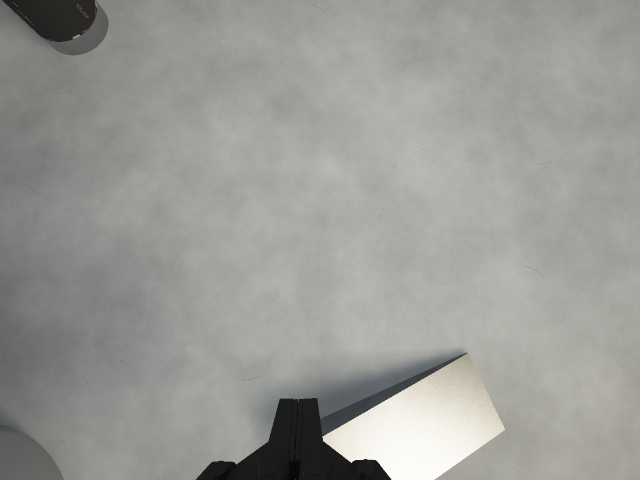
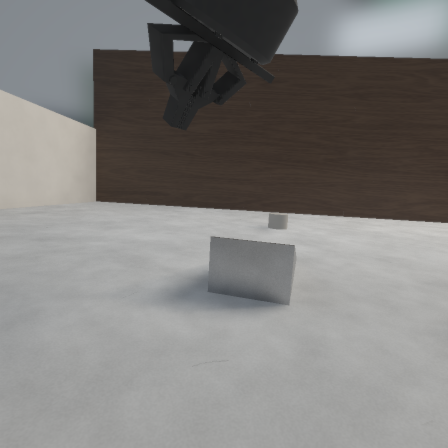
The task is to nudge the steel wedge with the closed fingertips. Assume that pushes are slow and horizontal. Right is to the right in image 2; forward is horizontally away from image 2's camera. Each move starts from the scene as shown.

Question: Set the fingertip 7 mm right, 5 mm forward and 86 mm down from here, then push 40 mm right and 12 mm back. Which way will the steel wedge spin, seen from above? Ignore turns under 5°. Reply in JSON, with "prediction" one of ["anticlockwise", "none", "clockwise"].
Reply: {"prediction": "anticlockwise"}

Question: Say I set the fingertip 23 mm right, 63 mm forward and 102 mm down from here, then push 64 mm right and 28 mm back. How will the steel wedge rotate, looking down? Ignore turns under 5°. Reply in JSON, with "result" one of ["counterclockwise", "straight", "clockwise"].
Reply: {"result": "clockwise"}

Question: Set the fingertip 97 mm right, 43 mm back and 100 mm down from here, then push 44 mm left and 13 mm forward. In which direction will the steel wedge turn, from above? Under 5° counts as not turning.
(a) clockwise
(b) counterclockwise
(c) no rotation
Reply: a

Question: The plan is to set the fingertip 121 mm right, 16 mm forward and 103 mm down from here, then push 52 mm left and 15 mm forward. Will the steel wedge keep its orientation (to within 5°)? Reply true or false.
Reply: false

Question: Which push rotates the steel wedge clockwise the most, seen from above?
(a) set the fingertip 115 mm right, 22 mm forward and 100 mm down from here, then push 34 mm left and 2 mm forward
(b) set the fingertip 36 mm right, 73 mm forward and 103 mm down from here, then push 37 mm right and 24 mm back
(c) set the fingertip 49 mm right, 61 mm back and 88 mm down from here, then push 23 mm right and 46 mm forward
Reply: (b)

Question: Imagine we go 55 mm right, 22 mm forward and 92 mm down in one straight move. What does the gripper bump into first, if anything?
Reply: The steel wedge
